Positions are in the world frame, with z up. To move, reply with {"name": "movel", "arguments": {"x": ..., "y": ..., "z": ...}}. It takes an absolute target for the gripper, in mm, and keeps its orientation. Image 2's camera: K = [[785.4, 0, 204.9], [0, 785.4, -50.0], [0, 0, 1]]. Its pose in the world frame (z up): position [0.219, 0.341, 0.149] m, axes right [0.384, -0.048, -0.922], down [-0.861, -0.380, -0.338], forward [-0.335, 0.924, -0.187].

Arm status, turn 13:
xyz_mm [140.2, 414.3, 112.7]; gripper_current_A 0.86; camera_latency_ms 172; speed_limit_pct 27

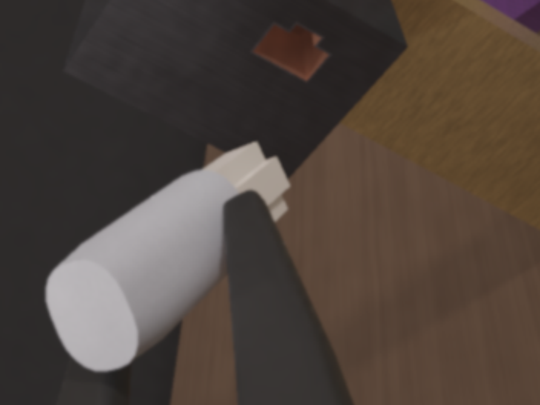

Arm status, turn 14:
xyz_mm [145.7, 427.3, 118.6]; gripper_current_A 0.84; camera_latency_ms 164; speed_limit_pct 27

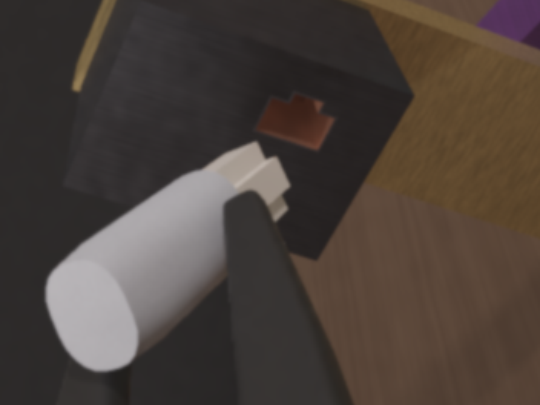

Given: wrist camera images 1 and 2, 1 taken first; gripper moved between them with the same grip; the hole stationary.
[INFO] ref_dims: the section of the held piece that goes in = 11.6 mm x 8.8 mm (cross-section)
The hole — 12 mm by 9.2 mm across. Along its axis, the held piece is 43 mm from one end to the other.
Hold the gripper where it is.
{"name": "movel", "arguments": {"x": 145.7, "y": 427.3, "z": 118.6}}
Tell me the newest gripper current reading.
0.84 A
